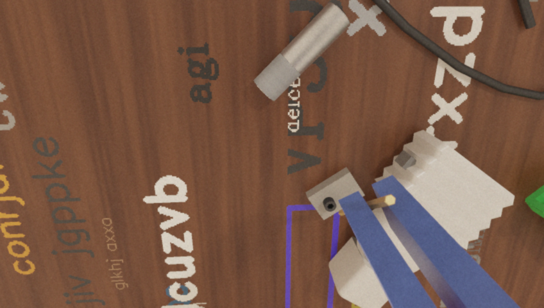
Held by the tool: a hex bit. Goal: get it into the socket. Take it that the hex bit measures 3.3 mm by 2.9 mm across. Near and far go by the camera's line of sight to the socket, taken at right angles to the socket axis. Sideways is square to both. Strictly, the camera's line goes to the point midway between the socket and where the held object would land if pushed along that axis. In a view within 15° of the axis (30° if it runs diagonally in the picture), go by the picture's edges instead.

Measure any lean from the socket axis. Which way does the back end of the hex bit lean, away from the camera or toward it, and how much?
Toward the camera, 33 degrees.
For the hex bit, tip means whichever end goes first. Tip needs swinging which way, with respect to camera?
Toward the camera.
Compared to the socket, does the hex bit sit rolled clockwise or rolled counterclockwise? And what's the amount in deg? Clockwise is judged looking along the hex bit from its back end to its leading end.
Hard to tell from this view: probably between 4° counterclockwise and 49° counterclockwise. A closer look or another angle would help.
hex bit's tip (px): (341, 212)
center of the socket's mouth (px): (330, 206)
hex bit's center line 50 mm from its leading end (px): (362, 207)
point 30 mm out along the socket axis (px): (345, 239)
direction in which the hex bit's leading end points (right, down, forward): [0.05, 0.22, 0.97]
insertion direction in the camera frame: [-0.07, -0.35, 0.93]
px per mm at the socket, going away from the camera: 1.6
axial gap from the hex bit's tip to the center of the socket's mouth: 10 mm
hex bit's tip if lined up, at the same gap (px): (335, 216)
